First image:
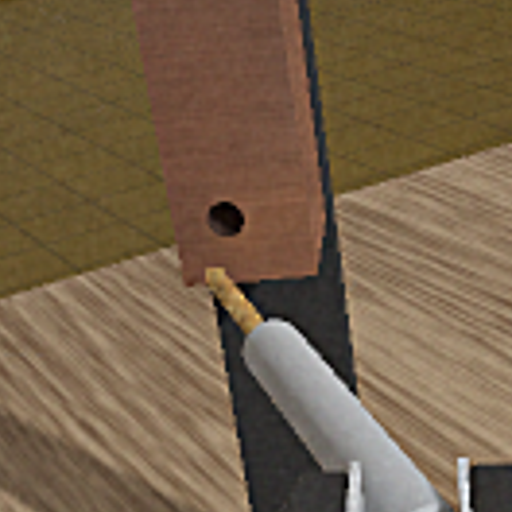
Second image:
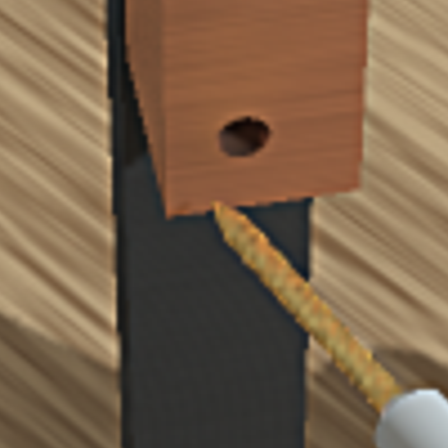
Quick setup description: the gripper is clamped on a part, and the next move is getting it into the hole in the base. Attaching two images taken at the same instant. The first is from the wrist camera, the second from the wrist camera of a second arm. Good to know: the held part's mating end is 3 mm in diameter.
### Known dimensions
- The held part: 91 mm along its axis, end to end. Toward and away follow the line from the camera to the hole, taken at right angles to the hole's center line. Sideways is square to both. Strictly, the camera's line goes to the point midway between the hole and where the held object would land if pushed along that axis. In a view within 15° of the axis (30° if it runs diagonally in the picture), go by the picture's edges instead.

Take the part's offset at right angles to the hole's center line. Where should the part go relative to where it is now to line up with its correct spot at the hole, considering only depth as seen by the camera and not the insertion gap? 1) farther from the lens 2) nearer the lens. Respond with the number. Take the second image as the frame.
2
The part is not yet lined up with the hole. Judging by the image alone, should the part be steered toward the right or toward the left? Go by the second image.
Toward the right
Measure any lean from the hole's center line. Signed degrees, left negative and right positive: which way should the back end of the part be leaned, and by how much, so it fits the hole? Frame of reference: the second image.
-21°
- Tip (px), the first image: [207, 268]
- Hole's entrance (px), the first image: [225, 219]
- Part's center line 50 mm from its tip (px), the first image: [308, 393]
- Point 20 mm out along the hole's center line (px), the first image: [208, 272]
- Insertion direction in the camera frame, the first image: [0.00, -0.49, 0.87]
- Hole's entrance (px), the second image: [243, 137]
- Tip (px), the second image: [212, 202]
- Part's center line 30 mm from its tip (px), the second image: [380, 389]
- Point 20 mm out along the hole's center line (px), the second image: [283, 283]
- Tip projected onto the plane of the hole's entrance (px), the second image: [208, 187]
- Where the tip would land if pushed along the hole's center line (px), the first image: [209, 262]
